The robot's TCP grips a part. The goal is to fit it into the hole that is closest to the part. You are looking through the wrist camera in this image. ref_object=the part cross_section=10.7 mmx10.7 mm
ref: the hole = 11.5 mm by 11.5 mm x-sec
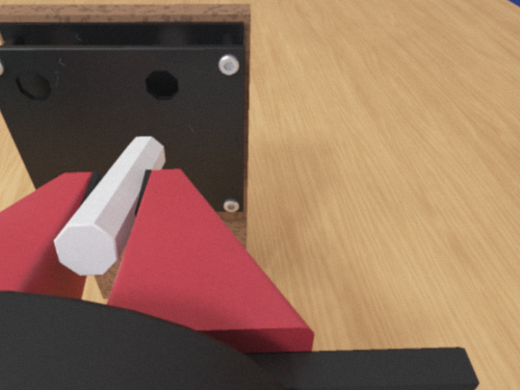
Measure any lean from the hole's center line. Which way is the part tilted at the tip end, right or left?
Right
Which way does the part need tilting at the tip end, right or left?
Left
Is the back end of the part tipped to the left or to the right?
left
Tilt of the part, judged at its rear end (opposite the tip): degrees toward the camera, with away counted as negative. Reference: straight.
18°
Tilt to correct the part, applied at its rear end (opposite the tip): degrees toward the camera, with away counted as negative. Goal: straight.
-18°
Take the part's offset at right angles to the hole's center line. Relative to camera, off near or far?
Far
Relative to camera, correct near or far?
Near
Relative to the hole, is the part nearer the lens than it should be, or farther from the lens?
Farther
